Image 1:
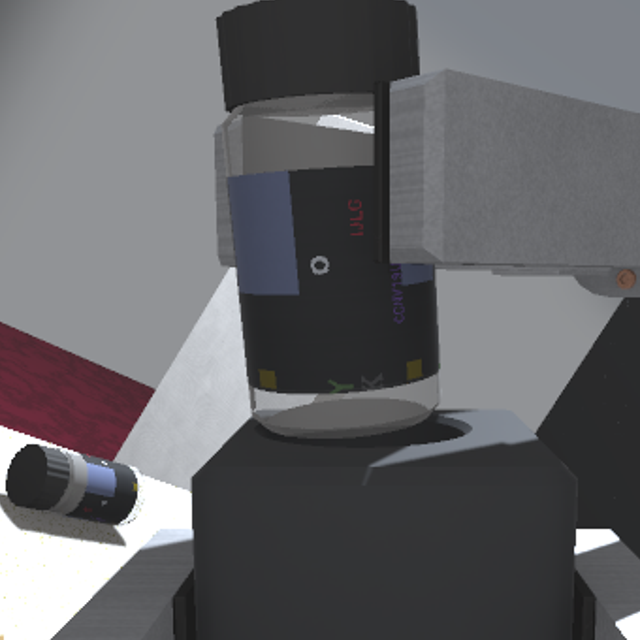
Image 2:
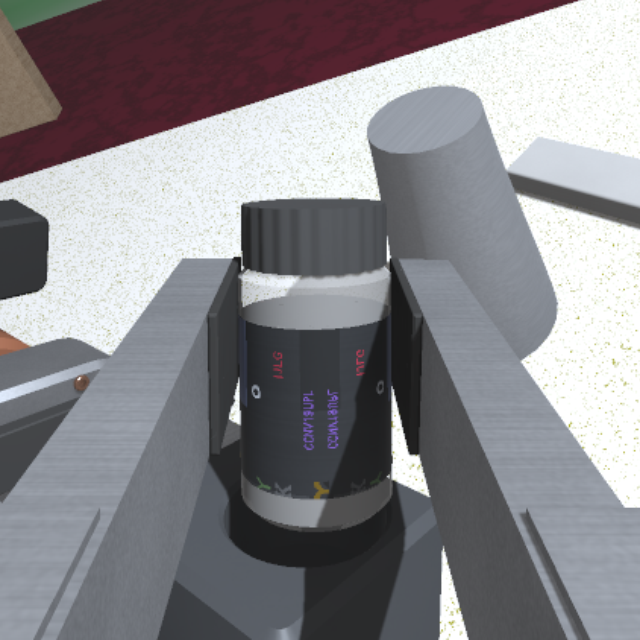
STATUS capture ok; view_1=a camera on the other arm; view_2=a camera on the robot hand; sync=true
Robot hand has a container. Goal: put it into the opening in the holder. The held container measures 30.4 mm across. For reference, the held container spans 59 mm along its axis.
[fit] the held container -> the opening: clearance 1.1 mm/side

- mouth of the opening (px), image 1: (363, 426)
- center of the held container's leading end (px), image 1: (347, 416)
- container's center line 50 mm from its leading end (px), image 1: (322, 86)
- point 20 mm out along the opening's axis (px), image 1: (362, 300)
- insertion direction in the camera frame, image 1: [0.00, 0.99, 0.16]
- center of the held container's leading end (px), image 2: (317, 496)
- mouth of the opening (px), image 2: (305, 507)
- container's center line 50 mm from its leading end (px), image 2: (314, 250)
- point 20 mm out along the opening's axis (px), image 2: (306, 413)
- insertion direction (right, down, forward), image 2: [-0.01, 0.99, 0.14]
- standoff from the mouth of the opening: 1.5 mm
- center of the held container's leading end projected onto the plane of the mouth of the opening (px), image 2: (317, 503)
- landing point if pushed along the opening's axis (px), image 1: (347, 425)

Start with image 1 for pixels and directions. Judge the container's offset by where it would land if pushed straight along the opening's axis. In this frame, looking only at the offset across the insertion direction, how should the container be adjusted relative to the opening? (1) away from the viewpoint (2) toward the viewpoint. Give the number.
2

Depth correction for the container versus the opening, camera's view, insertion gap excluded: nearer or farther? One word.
nearer

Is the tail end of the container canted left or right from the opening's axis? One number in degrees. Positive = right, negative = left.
-4

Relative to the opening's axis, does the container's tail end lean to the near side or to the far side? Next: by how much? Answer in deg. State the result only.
near side, 5 deg

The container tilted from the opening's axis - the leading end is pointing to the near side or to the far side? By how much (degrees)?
far side, 5 deg

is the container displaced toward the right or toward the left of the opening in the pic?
toward the left
